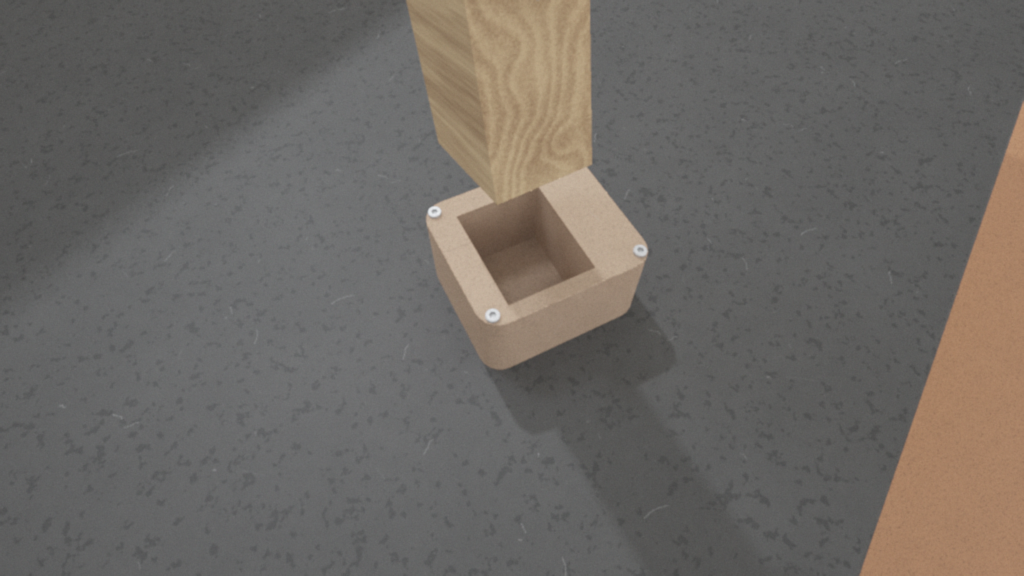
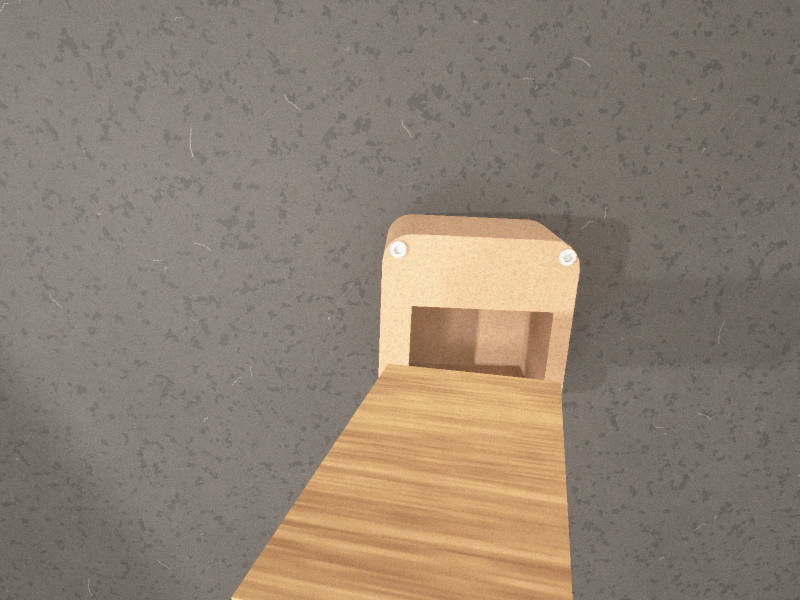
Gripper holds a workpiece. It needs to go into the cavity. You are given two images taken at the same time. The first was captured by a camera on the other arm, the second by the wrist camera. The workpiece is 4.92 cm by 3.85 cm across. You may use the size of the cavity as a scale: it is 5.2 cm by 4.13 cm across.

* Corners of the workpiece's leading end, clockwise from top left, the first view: [438, 143], [523, 111], [591, 165], [497, 205]
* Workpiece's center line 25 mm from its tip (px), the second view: [455, 483]
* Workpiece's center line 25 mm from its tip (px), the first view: [503, 91]
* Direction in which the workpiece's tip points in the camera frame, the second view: [0.24, -0.29, 0.93]
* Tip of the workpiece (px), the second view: [469, 431]
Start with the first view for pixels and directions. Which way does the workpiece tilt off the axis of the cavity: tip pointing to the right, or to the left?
Right
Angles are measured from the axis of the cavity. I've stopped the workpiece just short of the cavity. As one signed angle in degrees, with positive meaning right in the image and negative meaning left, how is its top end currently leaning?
-6.4°
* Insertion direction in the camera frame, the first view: [0.00, 0.53, 0.85]
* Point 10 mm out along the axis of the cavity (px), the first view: [524, 227]
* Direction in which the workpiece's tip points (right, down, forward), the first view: [0.11, 0.70, 0.71]
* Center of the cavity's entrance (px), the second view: [477, 360]
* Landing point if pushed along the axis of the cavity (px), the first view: [511, 229]
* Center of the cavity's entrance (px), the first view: [523, 241]
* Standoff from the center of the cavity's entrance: 45.9 mm
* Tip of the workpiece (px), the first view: [511, 153]
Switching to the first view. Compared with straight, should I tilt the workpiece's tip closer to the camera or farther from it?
Farther from the camera.
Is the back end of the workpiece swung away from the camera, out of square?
Yes
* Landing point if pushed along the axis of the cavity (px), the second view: [456, 364]
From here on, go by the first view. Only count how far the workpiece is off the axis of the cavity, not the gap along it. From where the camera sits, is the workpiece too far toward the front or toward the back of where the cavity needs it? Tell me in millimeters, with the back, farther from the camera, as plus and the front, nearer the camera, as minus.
+6.3 mm
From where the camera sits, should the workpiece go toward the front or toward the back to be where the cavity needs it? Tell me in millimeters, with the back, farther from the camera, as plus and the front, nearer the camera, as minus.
-6.3 mm
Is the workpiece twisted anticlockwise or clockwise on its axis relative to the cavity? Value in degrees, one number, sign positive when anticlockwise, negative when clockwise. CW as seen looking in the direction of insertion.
2.7
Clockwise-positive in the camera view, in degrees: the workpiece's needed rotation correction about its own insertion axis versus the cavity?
2.7°
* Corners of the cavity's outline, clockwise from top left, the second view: [411, 305], [553, 312], [540, 412], [406, 406]
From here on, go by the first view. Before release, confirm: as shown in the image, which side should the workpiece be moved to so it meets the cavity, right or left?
Right
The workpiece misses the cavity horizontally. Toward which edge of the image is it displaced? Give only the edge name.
left
